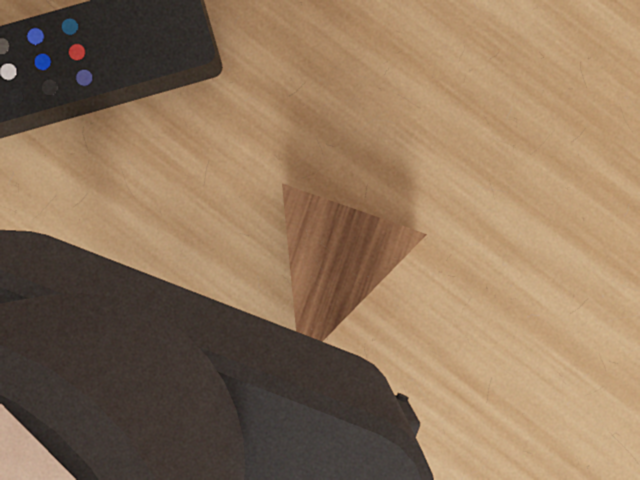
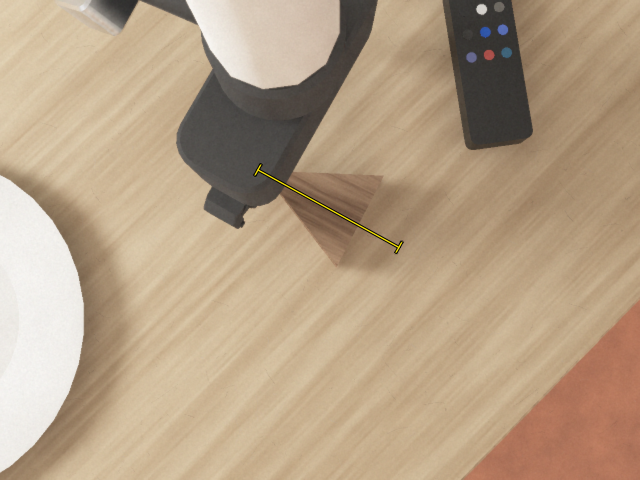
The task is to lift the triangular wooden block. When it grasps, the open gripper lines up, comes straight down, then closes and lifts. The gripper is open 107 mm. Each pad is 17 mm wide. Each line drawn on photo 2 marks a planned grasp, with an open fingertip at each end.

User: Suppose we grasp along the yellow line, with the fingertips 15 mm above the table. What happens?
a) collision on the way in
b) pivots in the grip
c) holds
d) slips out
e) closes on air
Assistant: c
